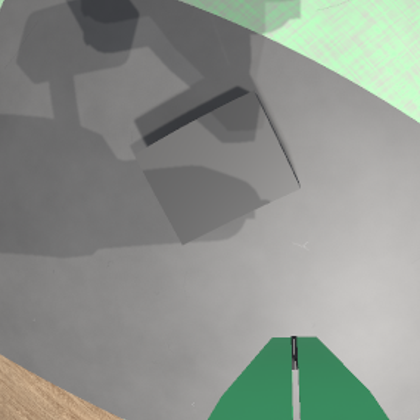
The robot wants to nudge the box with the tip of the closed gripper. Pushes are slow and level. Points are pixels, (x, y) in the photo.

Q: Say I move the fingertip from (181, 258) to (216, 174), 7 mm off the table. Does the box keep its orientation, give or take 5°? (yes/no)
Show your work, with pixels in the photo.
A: In the photo, it goes mostly up.
The center of mass is at (219, 167).
The push's line passes through the center of mass.
Pushing up, through the center of mass, slides it with almost no turn.
Answer: yes
